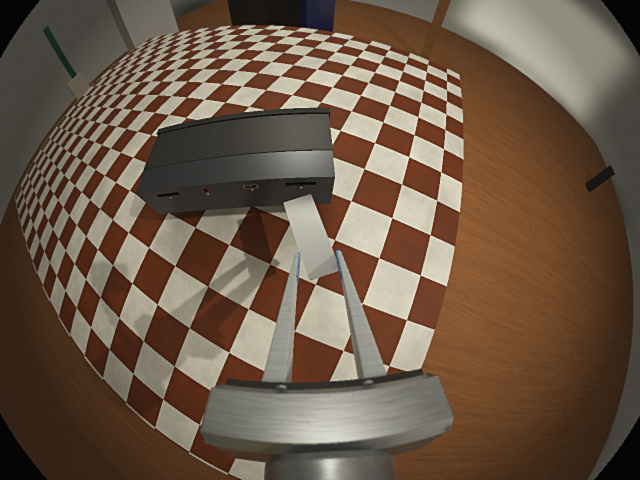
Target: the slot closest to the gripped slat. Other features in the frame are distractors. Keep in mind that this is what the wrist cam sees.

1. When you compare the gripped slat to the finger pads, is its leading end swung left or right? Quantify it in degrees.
17° left
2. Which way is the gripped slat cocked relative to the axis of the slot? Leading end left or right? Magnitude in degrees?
17° left
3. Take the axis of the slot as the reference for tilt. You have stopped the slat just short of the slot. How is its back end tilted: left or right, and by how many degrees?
Right, 17°
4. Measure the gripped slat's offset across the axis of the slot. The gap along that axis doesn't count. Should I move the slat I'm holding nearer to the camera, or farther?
I should move it nearer.
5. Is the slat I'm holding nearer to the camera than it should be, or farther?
It's farther than it should be.
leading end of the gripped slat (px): [297, 199]
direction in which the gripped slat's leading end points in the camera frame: [-0.34, -0.89, 0.32]
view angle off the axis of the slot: 57°
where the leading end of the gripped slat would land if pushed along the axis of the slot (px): [297, 189]
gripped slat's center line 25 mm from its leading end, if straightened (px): [297, 223]
